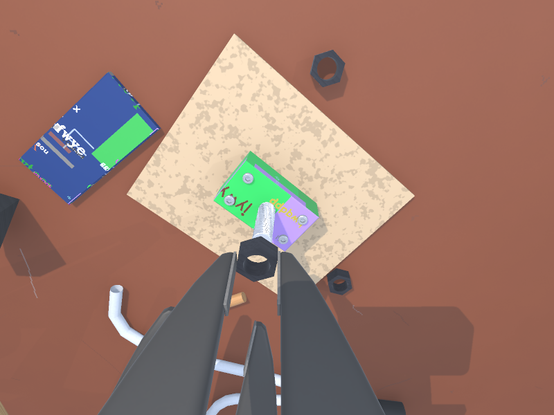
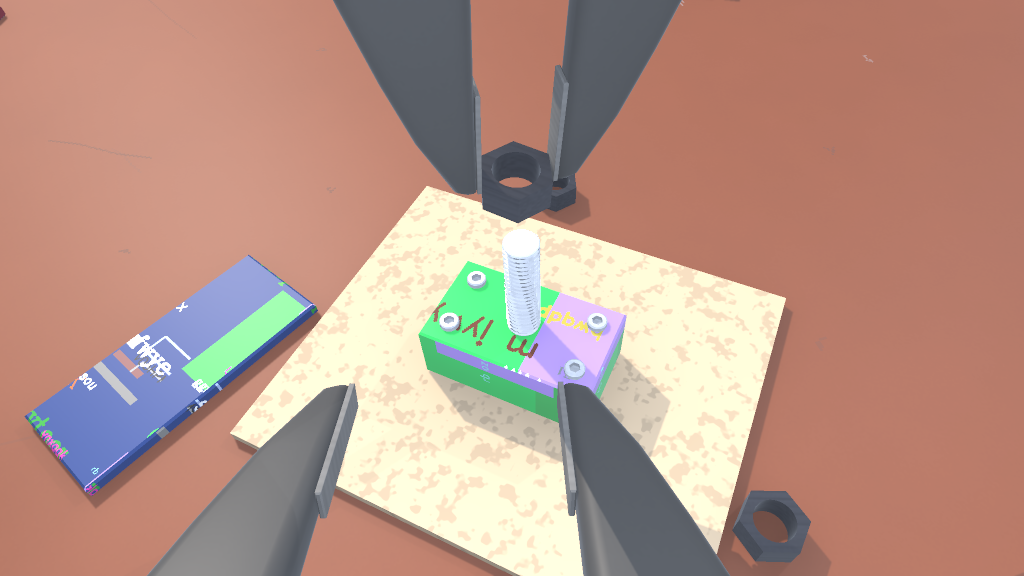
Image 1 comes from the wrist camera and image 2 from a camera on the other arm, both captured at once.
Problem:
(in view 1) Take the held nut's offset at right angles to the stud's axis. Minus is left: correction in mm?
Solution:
0.7 mm
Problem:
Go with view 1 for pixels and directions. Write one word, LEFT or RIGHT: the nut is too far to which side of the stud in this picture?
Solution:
LEFT
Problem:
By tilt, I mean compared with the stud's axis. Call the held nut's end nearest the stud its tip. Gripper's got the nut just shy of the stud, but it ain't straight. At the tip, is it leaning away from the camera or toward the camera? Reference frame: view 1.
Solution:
Toward
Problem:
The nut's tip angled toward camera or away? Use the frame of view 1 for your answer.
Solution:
toward
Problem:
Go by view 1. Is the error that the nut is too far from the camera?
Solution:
No
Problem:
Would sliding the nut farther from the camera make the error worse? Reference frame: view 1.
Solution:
No
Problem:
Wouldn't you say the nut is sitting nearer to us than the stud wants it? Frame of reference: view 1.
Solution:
Yes
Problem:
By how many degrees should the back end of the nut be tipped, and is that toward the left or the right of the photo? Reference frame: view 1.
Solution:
3°, toward the left.
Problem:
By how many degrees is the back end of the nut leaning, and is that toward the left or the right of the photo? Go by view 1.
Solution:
3°, toward the right.
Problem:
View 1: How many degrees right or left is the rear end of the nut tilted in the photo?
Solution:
3° right.
